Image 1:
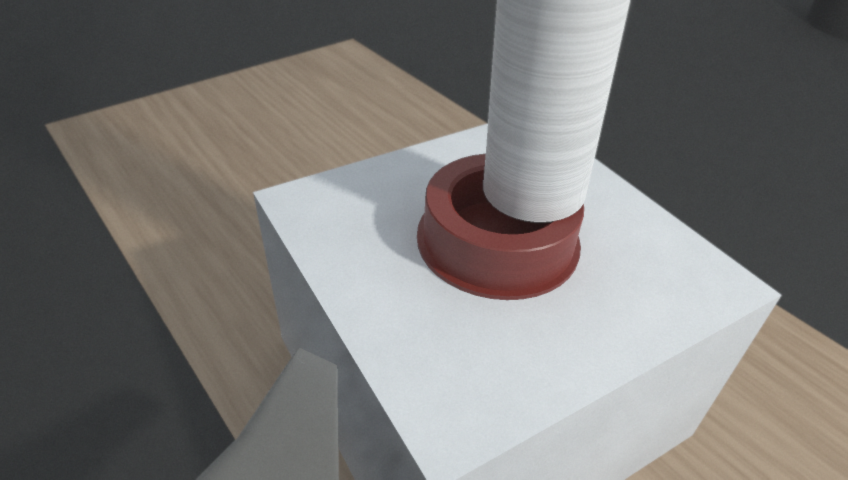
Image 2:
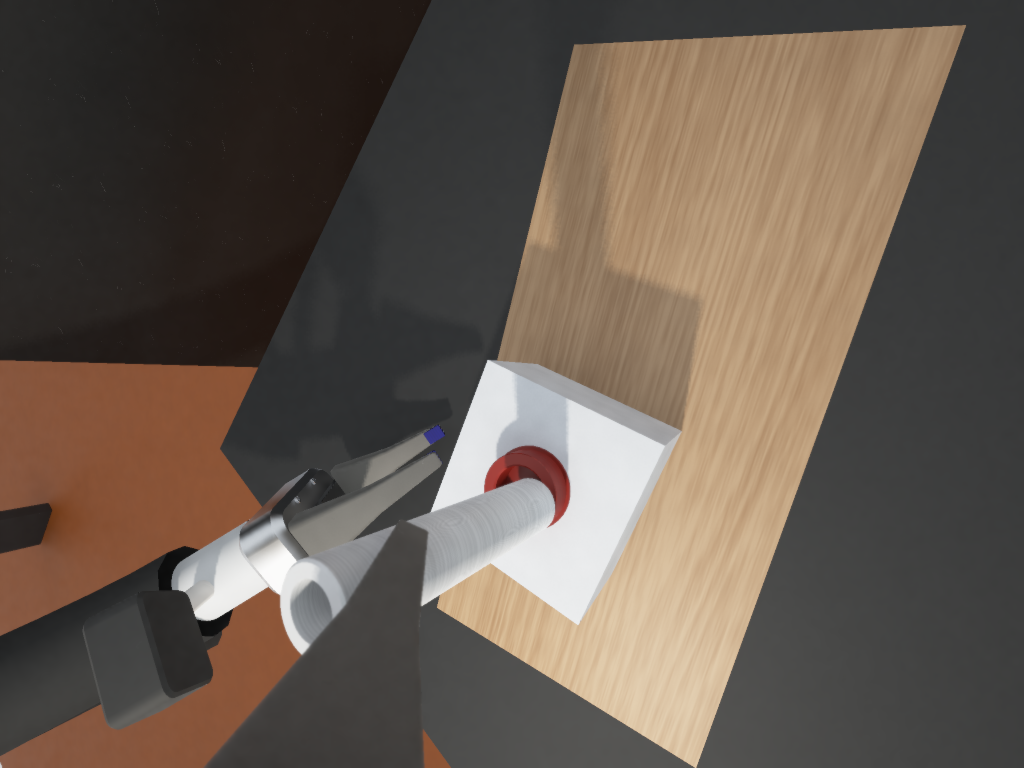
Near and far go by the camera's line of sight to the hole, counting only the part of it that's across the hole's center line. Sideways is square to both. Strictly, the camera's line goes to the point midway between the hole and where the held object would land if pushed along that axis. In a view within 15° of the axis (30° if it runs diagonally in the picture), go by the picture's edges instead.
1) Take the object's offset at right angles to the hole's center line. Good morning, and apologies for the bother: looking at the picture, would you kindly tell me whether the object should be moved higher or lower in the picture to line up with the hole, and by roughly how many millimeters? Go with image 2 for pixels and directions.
Higher, by 8 mm
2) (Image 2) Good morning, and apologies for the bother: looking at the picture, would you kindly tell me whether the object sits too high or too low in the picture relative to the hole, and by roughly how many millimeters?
Too low, by 8 mm
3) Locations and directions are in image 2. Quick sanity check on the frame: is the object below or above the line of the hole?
Below
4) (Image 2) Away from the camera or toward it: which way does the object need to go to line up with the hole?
away
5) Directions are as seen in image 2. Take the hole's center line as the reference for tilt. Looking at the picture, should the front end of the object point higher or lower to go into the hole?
higher
